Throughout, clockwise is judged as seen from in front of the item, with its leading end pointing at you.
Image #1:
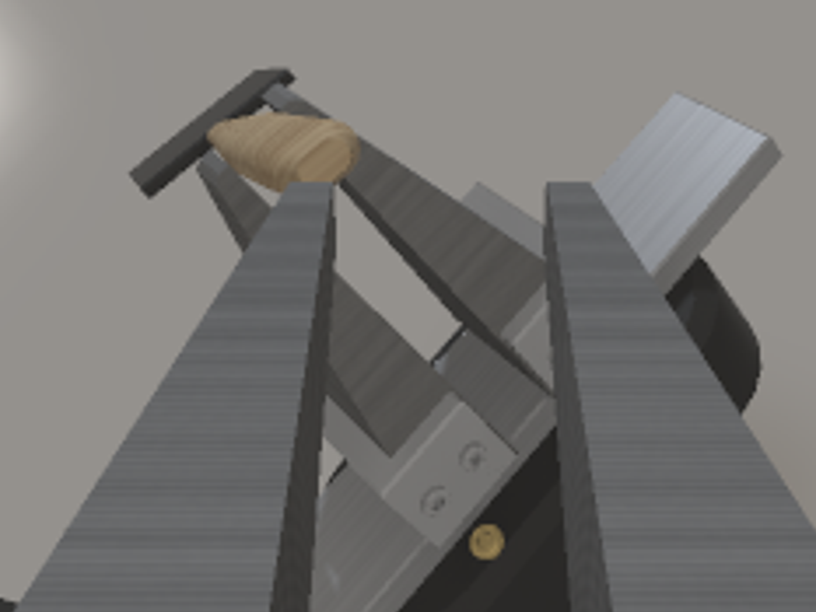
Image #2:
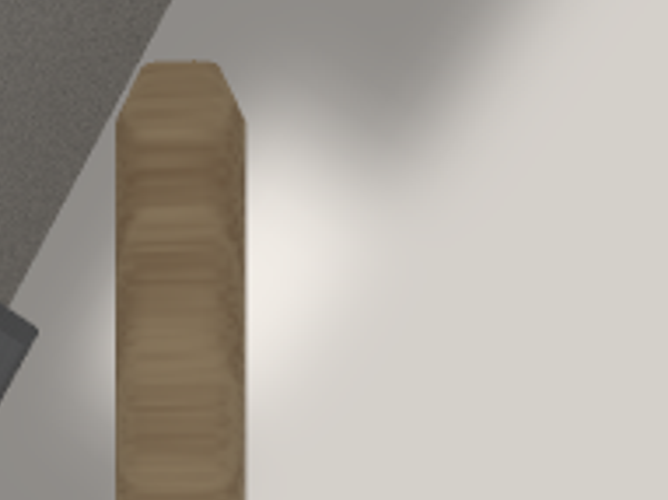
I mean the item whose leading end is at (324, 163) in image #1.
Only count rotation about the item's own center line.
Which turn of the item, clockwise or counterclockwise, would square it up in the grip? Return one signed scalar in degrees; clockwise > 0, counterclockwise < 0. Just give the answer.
-7
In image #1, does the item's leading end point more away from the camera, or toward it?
toward
